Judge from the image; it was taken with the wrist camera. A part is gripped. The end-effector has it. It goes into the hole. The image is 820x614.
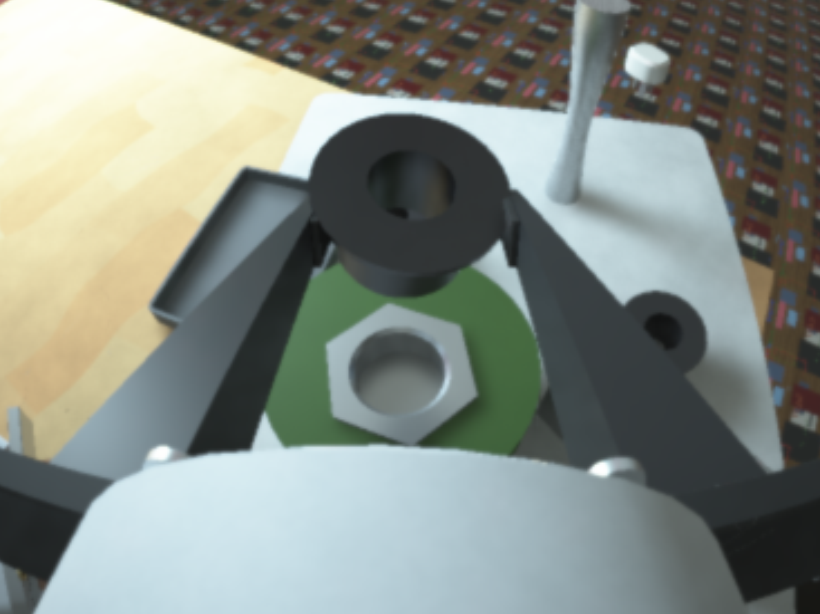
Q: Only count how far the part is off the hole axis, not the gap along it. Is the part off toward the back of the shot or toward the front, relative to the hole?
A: Toward the front

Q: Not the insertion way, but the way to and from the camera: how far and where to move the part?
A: 1.8 mm farther from the camera

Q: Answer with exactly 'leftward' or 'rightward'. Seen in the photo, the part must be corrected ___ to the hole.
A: leftward

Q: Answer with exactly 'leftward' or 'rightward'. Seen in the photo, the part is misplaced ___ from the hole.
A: rightward

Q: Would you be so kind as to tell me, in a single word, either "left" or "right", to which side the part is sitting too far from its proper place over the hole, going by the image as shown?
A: right

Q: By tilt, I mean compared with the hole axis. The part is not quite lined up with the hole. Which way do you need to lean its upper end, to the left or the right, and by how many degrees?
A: To the left, 8°

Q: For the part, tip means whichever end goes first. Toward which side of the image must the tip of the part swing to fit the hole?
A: Right

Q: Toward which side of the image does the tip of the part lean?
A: Left

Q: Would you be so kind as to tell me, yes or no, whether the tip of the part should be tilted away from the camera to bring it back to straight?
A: No
